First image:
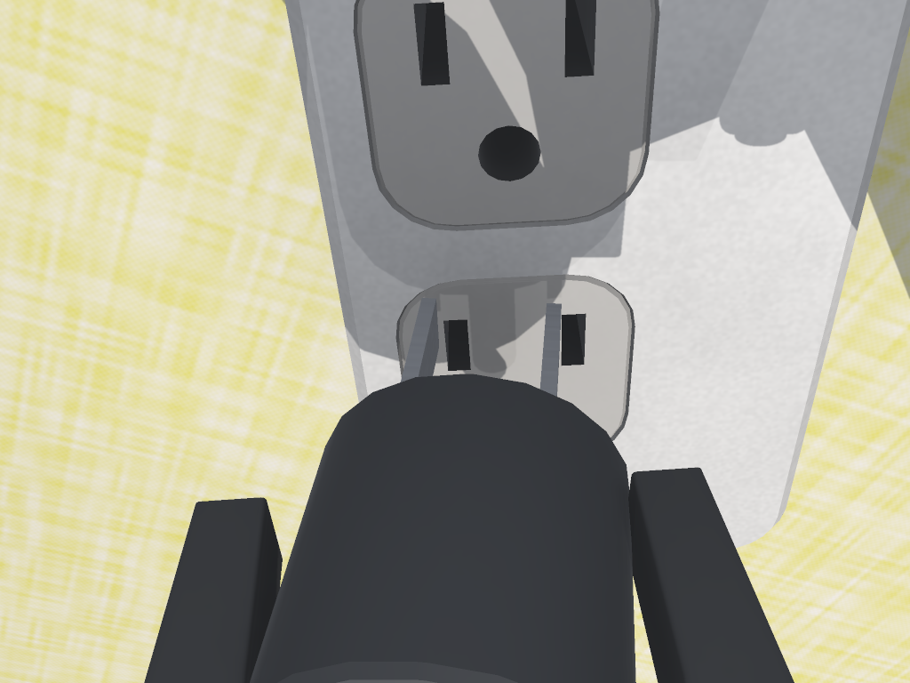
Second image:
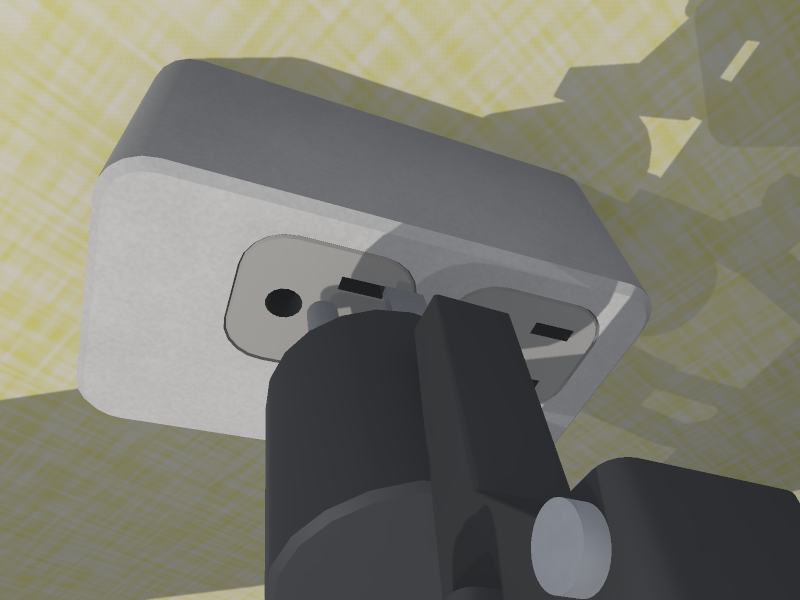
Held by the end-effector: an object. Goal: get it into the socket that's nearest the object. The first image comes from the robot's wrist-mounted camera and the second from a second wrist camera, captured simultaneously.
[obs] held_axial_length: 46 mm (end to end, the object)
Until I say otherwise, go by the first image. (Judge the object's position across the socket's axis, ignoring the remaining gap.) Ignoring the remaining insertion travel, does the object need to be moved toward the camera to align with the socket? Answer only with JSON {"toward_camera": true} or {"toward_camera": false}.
{"toward_camera": false}

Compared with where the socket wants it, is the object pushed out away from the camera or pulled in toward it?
Pulled in

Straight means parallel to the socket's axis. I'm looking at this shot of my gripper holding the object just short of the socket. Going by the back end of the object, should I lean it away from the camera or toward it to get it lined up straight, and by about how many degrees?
Away from the camera, 2°

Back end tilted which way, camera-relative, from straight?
Toward the camera.

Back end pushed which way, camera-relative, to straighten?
Away from the camera.

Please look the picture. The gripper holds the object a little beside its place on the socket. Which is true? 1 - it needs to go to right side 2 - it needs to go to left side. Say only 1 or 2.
1

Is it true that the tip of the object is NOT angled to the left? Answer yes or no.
yes

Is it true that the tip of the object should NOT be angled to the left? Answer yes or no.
no
